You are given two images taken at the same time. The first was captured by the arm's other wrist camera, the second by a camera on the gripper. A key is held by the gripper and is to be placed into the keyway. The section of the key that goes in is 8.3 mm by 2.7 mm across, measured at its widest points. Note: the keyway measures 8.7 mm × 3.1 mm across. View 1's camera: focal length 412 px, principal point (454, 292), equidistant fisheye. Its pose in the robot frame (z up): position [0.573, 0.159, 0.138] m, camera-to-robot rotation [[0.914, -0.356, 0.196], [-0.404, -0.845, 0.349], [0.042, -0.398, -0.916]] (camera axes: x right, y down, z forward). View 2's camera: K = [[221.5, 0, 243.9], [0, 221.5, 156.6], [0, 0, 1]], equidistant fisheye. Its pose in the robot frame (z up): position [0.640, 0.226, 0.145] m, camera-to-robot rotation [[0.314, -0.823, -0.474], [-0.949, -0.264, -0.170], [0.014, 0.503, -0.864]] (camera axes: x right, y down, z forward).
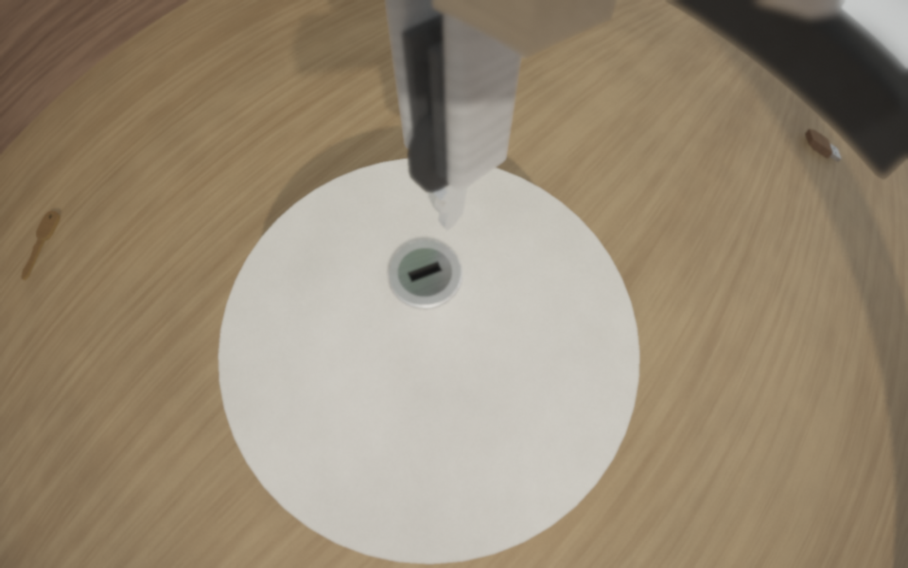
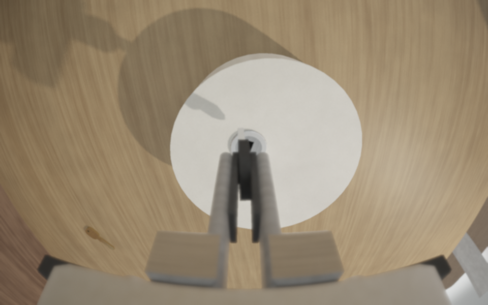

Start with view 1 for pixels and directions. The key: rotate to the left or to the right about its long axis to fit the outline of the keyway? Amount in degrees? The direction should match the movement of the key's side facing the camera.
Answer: left, 18°
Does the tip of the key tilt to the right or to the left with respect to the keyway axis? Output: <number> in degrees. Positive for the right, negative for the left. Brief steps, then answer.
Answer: Tip at (447, 224)
10 mm back along its center line: (449, 203)
If it were straight, that would be at (448, 202)
The difference has a component of 0.8 px to the right
At about 4.17 px/mm, that's 0.8 / 4.17 = 0.2 mm
Its tail end leans asin(0.2 / 10) = 1° that way, so its tip points to the left
Answer: -1
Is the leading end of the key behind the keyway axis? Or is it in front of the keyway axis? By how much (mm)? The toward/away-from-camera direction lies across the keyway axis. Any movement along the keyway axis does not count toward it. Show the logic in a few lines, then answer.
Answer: View 1: tip at (447, 224), keyway at (424, 271)
View 2: tip at (240, 133), keyway at (248, 148)
Let g be the gap along the axis, d the offset away from view 1's camera, and s the offset to the right in view 1
s ≈ 5.8 mm
In view 1 it looks 11.9 mm out along the axis: 0.44 g + 0.89 d - 0.05 s = 11.9
In view 2 it looks -7.6 mm out along the axis: 0.47 g - 0.62 d - 0.62 s = -7.6
Solving: g = 5.8 mm, d = 10.8 mm
Answer: behind, 10.8 mm
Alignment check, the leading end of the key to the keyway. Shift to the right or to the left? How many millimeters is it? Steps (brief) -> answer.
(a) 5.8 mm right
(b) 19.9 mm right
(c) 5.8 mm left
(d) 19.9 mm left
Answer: Tip at (447, 224), keyway at (424, 271)
Gap along the axis ≈ 5.9 mm
Pushed straight in, it lands at (446, 236)
Its miss has a component of 21.7 px to the right
Scale that way ≈ 3.75 px/mm
Offset = 21.7 / 3.75 = 5.8 mm
Answer: c
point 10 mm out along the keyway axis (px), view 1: (423, 253)
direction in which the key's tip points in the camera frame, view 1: [-0.06, 0.36, 0.93]
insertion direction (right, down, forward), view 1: [-0.04, 0.40, 0.92]
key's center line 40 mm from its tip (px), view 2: (245, 183)
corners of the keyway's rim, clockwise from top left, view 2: (248, 140), (254, 142), (248, 155), (243, 154)
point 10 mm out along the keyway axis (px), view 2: (249, 157)
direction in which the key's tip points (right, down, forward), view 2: [-0.05, -0.51, 0.86]
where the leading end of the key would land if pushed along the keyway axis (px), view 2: (240, 128)
